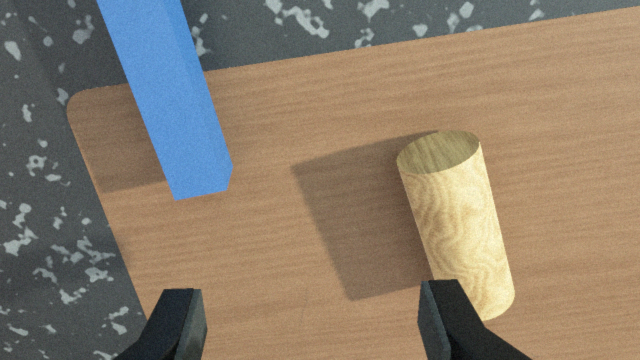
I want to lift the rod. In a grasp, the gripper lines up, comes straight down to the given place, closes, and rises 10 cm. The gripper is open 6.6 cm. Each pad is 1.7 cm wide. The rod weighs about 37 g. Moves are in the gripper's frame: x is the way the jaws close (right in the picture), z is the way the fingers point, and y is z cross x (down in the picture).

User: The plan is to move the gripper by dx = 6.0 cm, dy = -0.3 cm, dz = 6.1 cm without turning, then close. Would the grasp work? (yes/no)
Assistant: yes

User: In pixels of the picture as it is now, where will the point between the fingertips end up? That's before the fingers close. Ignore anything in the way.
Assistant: (453, 195)
